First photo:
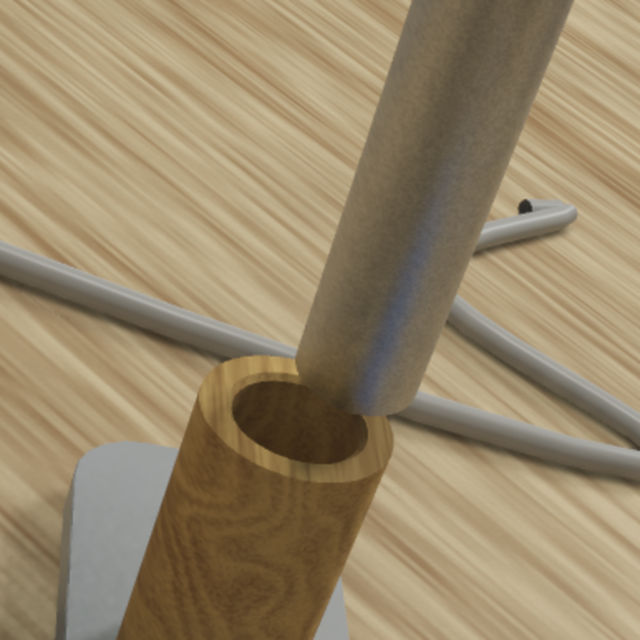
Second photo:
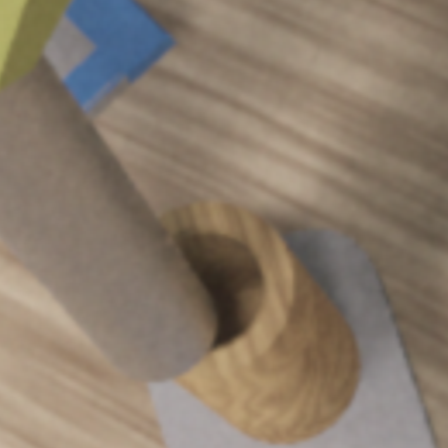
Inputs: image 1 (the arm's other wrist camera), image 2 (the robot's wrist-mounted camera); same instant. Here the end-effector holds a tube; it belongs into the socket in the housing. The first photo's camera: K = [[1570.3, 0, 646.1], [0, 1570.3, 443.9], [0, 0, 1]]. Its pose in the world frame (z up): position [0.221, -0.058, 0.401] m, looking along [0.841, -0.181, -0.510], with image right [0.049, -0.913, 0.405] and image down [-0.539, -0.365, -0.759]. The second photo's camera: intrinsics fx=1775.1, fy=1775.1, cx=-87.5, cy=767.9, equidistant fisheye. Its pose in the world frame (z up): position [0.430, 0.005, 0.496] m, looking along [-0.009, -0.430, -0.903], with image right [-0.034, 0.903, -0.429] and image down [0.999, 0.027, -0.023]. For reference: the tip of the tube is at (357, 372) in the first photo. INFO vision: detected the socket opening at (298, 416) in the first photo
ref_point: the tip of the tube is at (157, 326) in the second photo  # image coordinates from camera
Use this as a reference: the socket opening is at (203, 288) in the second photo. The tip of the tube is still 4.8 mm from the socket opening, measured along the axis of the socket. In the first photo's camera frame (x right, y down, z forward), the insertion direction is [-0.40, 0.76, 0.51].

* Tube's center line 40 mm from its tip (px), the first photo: (463, 79)
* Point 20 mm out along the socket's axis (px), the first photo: (353, 272)
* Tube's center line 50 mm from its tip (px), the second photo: (6, 132)
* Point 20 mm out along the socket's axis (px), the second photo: (152, 239)
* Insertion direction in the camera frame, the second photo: [0.43, 0.02, 0.90]
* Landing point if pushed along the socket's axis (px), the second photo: (169, 336)
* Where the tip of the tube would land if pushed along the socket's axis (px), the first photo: (344, 404)
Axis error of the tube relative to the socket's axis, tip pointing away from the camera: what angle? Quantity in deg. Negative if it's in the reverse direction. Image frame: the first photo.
+7
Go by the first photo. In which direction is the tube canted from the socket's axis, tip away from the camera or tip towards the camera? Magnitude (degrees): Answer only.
Away, 7°
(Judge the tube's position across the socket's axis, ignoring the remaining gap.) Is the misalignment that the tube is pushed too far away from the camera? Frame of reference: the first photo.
Yes
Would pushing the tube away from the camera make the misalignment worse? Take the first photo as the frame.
Yes
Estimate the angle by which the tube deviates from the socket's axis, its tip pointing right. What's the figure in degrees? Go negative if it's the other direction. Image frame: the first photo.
+1
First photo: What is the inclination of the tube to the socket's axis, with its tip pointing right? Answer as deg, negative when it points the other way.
+1
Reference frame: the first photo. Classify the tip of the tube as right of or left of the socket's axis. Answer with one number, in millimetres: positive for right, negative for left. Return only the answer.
+4.3
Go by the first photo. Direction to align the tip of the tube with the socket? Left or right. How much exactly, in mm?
Left, 4.3 mm
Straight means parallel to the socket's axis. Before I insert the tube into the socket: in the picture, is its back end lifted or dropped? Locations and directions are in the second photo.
Lifted
